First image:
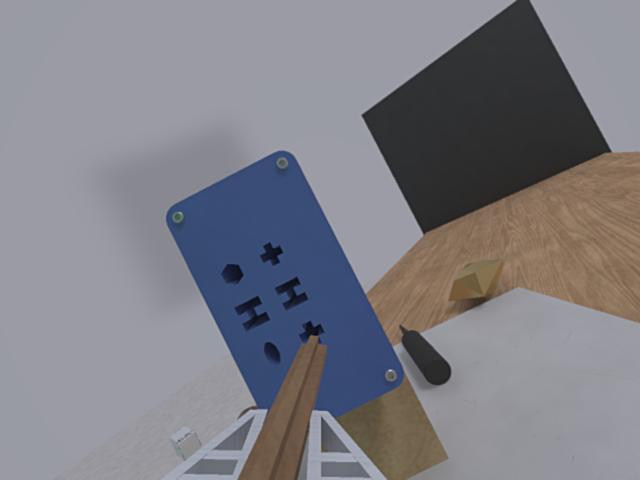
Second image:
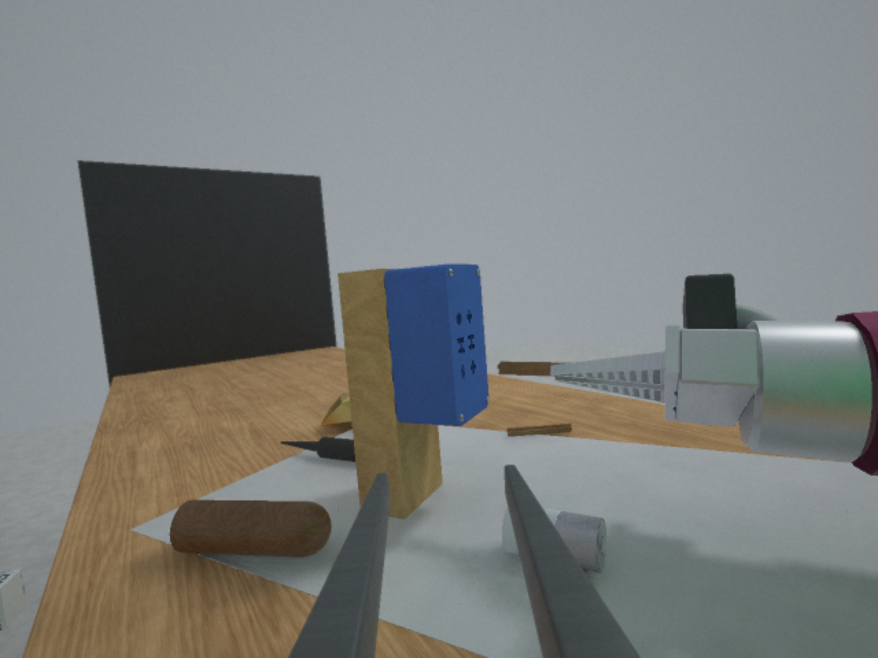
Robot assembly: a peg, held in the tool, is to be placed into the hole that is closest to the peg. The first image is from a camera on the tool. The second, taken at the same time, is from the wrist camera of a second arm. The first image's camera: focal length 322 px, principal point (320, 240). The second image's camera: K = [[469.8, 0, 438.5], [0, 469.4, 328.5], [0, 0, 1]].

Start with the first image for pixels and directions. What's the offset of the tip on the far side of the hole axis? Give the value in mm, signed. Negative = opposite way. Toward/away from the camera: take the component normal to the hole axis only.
-0.5

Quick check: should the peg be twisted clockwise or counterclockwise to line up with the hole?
counterclockwise

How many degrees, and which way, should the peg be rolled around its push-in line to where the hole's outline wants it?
28° counterclockwise.

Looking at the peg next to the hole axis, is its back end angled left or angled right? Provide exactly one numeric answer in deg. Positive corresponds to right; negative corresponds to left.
-4

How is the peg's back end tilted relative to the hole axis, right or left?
left

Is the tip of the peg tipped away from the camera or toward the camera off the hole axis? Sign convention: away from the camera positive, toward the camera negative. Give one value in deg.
-3

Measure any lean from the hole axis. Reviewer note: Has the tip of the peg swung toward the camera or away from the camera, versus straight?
The tip has swung 3° toward the camera.

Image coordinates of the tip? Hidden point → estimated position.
(314, 348)

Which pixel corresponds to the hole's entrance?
(311, 333)

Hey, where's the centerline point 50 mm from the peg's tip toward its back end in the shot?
(276, 455)

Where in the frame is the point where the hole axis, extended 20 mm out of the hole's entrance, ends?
(308, 351)

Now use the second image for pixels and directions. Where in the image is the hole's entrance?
(473, 367)

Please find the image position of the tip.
(499, 368)

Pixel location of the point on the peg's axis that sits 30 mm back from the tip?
(544, 369)

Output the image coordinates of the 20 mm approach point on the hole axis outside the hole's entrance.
(501, 367)

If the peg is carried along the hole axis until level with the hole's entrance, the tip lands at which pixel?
(474, 367)

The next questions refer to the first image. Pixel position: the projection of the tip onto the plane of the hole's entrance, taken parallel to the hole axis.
(316, 333)
